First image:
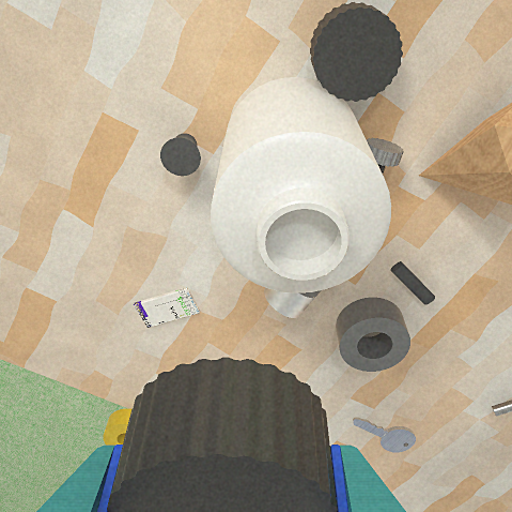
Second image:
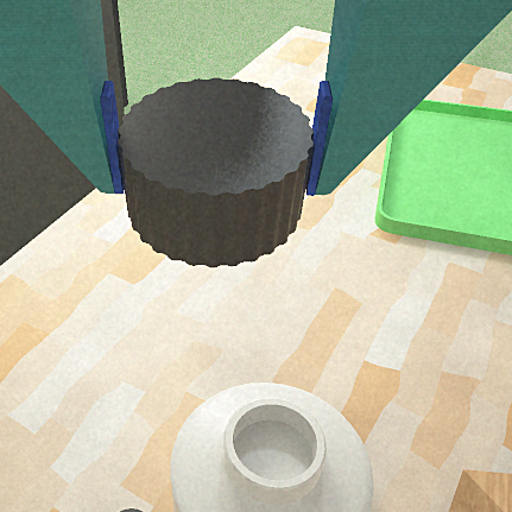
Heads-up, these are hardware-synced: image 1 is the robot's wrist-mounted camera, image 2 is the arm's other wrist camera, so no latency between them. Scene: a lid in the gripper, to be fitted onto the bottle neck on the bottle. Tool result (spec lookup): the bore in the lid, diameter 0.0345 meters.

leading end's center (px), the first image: (229, 425)
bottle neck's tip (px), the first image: (303, 243)
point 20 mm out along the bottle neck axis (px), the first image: (306, 274)
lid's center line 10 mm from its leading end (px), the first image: (226, 471)
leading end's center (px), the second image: (214, 203)
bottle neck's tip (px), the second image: (274, 440)
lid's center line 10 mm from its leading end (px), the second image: (214, 167)
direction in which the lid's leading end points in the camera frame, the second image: [0.02, 0.64, 0.77]
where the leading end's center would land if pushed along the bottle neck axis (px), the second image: (212, 413)
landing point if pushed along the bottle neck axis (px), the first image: (245, 219)
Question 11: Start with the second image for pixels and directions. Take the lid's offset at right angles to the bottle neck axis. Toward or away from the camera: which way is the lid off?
Away from the camera
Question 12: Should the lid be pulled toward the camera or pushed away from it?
pulled
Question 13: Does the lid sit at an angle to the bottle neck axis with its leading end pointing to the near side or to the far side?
far side
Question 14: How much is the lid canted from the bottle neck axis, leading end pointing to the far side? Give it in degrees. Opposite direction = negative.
+4
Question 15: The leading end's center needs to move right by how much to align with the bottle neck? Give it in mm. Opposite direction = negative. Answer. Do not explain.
+21.2
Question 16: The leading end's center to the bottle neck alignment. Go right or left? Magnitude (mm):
right, 21.2 mm
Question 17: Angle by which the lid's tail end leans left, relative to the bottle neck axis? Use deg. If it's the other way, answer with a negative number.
-1
